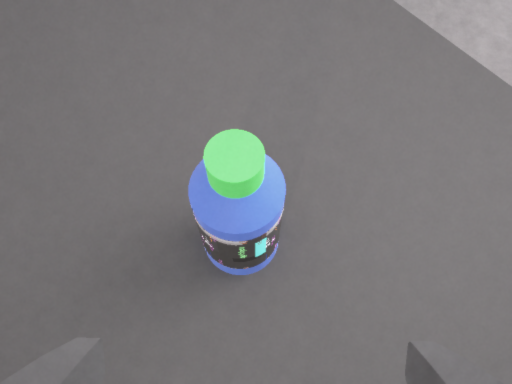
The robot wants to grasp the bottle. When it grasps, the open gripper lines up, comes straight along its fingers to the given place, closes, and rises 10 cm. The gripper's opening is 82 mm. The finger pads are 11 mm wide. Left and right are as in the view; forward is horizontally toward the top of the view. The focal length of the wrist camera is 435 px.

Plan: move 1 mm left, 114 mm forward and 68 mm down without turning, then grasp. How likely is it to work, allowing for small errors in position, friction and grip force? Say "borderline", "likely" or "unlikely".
likely
